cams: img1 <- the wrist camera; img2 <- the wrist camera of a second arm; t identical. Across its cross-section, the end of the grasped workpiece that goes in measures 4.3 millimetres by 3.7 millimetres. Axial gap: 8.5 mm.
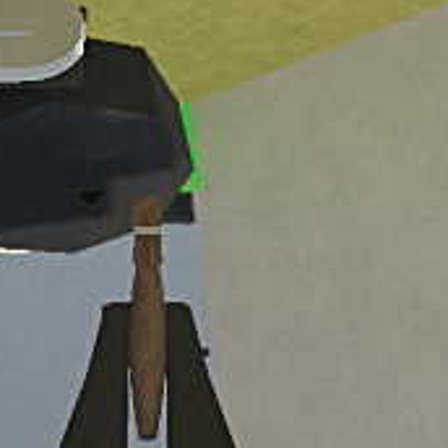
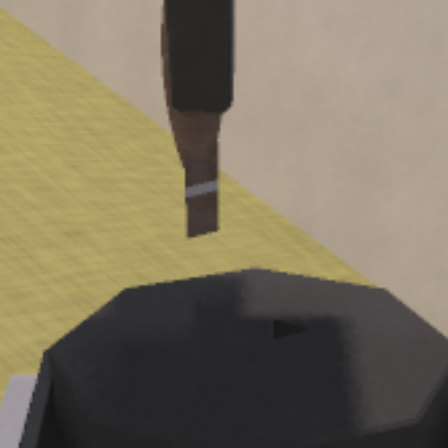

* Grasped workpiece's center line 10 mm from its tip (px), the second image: [196, 152]
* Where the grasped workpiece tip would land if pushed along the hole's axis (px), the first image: [140, 156]
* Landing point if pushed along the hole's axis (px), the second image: [199, 296]
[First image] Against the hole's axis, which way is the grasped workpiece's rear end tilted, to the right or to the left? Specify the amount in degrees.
Left, 8.6°
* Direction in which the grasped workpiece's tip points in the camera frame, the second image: [-0.01, 0.79, 0.61]
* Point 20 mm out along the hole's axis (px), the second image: [289, 159]
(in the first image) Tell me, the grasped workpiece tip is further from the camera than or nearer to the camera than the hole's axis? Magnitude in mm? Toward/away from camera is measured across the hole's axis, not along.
Nearer, 9.9 mm
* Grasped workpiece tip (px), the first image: [147, 200]
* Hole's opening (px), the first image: [91, 197]
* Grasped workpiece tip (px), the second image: [198, 230]
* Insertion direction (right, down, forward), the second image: [0.00, 0.87, 0.49]
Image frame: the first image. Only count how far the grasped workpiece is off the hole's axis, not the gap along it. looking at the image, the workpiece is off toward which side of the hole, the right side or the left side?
the right side
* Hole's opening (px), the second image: [286, 328]
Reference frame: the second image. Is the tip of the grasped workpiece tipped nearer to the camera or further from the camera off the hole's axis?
Further
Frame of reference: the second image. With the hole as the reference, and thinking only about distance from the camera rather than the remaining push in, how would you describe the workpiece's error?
Further from the camera than the target
